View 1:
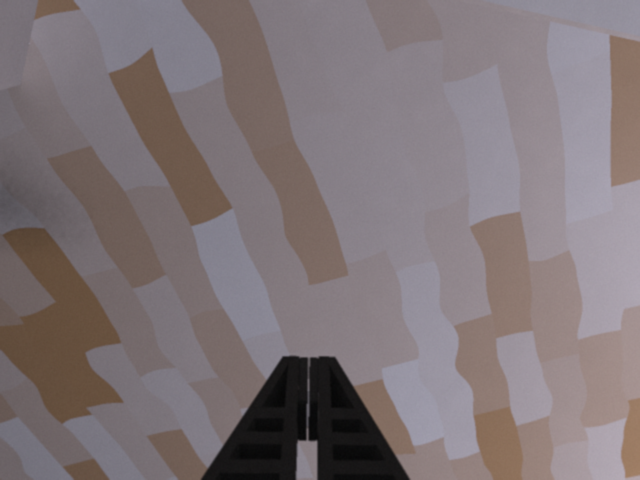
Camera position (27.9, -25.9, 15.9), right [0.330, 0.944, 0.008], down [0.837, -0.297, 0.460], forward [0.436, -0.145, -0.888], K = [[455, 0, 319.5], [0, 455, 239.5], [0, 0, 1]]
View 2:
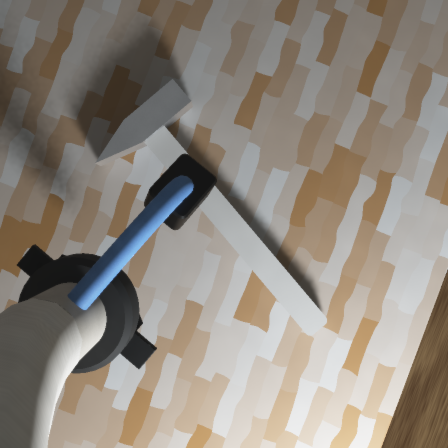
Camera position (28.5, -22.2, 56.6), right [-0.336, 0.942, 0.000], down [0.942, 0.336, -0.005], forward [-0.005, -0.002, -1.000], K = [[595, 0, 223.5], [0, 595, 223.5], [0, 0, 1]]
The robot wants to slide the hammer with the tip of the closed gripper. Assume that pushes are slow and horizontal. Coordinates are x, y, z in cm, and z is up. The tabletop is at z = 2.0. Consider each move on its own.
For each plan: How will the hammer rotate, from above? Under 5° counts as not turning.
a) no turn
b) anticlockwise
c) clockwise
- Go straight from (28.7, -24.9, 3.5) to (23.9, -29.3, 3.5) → b
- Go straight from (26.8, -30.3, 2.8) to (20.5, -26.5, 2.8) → b
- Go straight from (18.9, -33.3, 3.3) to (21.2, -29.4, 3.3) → c
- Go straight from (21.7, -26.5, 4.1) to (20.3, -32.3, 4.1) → b
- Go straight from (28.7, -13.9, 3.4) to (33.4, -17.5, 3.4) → c
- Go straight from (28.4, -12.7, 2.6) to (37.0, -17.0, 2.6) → c
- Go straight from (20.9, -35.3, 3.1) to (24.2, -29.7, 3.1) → b
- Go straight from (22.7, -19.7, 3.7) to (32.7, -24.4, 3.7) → c
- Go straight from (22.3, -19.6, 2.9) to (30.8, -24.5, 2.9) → c
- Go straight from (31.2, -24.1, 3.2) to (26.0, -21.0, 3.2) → b
